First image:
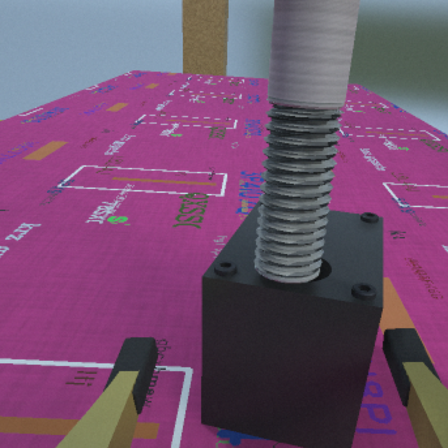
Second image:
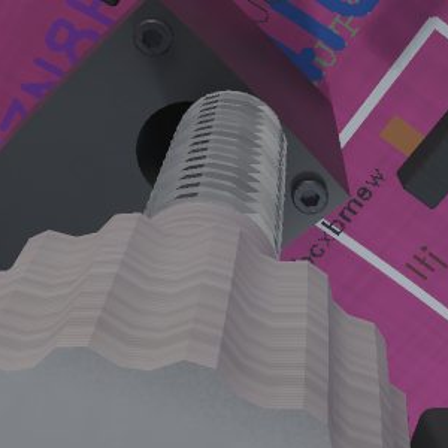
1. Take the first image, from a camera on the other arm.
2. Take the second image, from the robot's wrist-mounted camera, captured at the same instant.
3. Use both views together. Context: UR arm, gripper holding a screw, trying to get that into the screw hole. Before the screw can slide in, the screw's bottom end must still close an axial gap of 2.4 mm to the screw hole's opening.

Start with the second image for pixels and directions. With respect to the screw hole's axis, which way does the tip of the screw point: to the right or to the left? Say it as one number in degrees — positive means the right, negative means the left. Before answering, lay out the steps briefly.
Tip at (232, 139)
50 mm back along its center line: (201, 280)
If it were straight, that would be at (211, 272)
The difference has a component of 8.4 px to the left
At about 7.86 px/mm, that's 8.4 / 7.86 = 1.1 mm
Its back end leans asin(1.1 / 50) = 1° that way, so its tip points to the right
So: 1
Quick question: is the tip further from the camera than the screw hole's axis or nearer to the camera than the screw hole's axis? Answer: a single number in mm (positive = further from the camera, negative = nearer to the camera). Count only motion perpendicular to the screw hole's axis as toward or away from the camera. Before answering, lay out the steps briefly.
The second image: tip at (232, 139), screw hole at (191, 154)
The first image: tip at (286, 269), screw hole at (298, 265)
Let g be the gap along the axis, d the offset away from the second image's camera, and s the offset to the right in the second image
s ≈ 6.6 mm
In the second image it looks -4.5 mm out along the axis: 0.37 g + 0.93 d - 0.05 s = -4.5
In the first image it looks -1.4 mm out along the axis: 0.89 g + 0.39 d - 0.22 s = -1.4
Solving: g = 2.5 mm, d = -5.5 mm
So: -5.5
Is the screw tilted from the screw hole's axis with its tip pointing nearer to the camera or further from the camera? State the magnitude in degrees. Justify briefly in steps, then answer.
If it were straight, the screw would be seen about 20° from end-on
It's seen about 22° from end-on
Its back end leans 22 - 20 = 2° further from the camera, so its tip points nearer to the camera
So: 2 degrees nearer
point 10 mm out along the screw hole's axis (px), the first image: (301, 236)
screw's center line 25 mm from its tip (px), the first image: (296, 186)
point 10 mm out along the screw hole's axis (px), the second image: (186, 174)
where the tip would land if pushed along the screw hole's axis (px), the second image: (232, 135)
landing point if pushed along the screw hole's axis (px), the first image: (286, 276)
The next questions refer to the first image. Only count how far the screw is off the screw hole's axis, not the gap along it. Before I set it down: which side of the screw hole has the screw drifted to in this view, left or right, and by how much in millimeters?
Left, 3.3 millimeters
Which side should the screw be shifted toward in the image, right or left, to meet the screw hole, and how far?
Right, 3.3 mm
